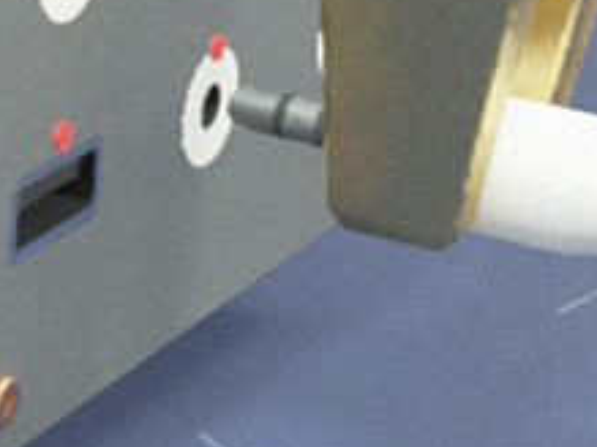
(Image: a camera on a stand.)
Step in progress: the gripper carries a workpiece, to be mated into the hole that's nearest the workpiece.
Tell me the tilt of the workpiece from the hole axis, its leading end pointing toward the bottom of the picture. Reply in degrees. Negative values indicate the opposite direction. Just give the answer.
-1.2
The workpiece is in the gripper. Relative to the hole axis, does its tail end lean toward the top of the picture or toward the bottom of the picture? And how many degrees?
down, 1.2°
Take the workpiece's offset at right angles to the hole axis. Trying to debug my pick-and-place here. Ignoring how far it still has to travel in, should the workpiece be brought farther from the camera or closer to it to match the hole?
Farther
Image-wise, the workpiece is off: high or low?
High
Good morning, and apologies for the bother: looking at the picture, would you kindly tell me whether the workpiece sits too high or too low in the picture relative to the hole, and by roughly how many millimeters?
Too high, by 1 mm
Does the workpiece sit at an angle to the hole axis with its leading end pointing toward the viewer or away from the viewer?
away
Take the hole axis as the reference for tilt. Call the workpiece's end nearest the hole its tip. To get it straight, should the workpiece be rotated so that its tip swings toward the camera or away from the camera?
Toward the camera
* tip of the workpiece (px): (234, 103)
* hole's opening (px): (210, 106)
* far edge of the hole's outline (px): (219, 108)
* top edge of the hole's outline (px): (216, 82)
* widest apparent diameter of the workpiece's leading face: 31 px
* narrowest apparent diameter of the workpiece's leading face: 13 px
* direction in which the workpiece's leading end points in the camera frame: [-0.81, -0.24, 0.53]
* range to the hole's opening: 25.7 cm
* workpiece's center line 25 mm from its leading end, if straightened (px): (541, 169)
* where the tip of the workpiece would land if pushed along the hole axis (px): (202, 97)
